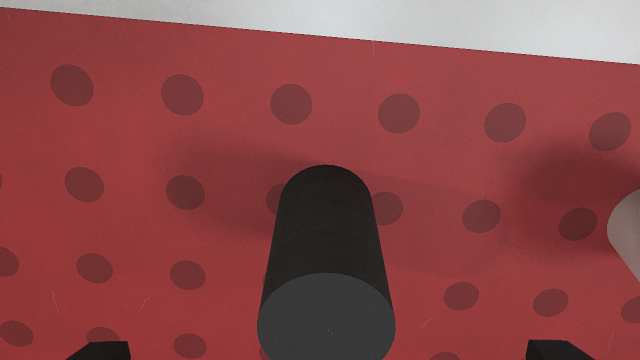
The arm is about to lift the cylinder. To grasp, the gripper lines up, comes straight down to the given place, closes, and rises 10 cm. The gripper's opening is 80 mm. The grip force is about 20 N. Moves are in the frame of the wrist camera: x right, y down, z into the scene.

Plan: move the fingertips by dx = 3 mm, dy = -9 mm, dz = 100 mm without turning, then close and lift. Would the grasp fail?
Yes.
